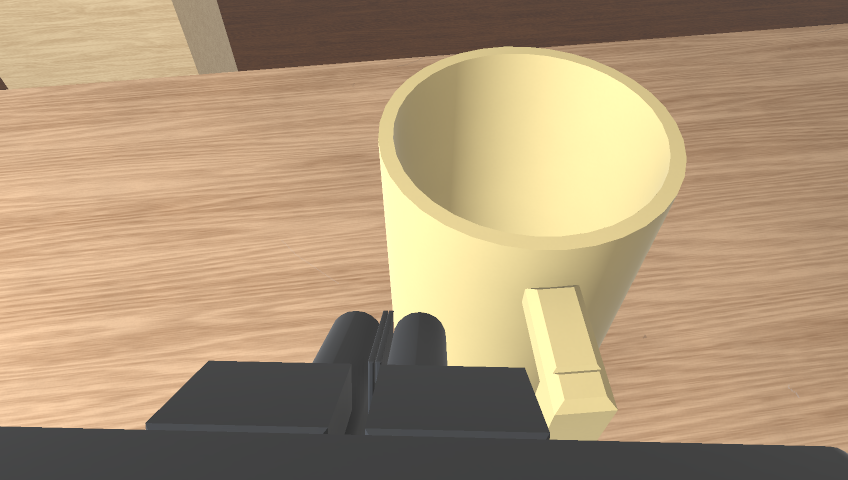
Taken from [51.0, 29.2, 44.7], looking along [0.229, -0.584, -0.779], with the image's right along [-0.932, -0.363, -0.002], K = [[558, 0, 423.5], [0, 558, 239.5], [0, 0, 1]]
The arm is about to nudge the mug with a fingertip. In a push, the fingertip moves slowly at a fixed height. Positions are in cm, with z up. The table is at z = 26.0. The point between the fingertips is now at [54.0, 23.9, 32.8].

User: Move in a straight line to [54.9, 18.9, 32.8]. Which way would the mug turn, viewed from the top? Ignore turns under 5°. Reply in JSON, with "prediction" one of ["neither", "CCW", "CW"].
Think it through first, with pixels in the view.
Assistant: The push goes from [388, 358] to [429, 202].
In the view, it goes mostly up.
The center of mass is at [507, 286]. Projected to the push's height, it's at [517, 236].
The push's line passes left of the center of mass.
Pushing up, left of the center of mass, turns it clockwise.
Answer: {"prediction": "CW"}

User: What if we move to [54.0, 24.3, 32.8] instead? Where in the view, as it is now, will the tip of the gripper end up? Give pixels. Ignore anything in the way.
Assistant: [382, 371]
